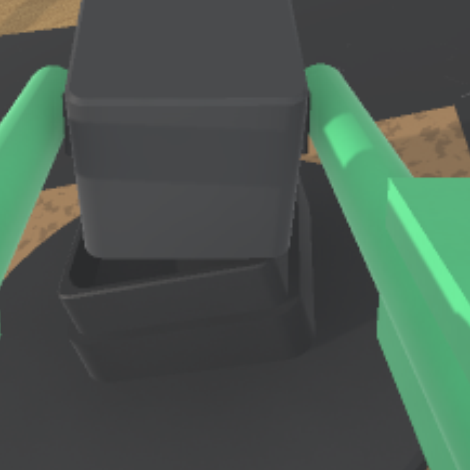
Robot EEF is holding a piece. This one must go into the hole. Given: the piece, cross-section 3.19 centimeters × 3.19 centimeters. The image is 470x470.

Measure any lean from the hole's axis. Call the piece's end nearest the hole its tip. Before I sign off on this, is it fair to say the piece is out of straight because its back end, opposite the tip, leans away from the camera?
No
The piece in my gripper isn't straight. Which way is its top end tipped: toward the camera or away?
Toward the camera.
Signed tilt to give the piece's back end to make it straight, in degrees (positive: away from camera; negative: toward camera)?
+13°
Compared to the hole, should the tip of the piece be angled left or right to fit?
Right.
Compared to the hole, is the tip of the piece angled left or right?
Left.
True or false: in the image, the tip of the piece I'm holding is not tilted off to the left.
False
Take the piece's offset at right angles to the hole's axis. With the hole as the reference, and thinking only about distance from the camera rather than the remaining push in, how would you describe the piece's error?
Closer to the camera than the target
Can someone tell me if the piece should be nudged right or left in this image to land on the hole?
It should be nudged left.
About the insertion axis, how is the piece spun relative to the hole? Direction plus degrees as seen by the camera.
CCW 5°
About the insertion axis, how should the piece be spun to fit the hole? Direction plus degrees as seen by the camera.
CW 5°
